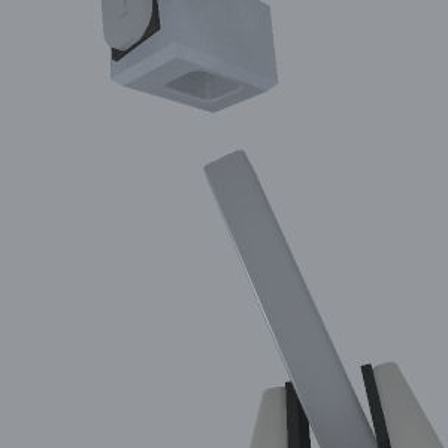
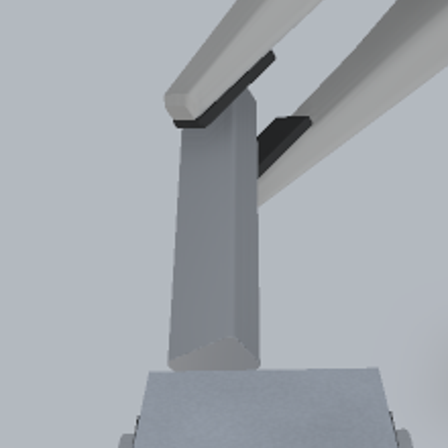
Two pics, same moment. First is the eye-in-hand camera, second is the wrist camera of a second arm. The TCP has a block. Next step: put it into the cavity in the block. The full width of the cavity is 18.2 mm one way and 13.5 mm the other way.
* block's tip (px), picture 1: (229, 170)
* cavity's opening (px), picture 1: (203, 87)
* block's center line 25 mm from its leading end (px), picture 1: (265, 251)
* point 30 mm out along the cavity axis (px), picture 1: (210, 198)
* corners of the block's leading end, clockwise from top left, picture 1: (201, 167), (242, 147), (256, 173), (218, 191)
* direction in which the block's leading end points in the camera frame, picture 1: [-0.38, -0.83, 0.40]
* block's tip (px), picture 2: (214, 364)
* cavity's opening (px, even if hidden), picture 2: (258, 419)
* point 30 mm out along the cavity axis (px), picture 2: (258, 340)
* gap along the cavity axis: 21 mm
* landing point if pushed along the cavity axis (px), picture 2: (209, 423)
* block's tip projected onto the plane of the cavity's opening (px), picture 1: (224, 96)
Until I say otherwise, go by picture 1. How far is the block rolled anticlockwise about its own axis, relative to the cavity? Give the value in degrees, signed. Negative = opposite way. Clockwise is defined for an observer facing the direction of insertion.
-30
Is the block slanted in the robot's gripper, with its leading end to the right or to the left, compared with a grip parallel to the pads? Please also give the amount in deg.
12° left
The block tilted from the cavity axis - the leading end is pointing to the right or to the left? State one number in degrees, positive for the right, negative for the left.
-16
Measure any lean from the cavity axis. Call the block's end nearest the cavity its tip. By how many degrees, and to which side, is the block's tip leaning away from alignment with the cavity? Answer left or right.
16 degrees, left
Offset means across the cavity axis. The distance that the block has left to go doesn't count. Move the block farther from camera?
No
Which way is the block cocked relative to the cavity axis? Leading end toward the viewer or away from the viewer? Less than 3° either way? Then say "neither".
away
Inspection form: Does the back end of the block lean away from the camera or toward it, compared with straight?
The back end leans 15° toward the camera.
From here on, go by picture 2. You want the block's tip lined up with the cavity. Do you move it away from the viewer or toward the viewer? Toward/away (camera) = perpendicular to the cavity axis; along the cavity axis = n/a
toward
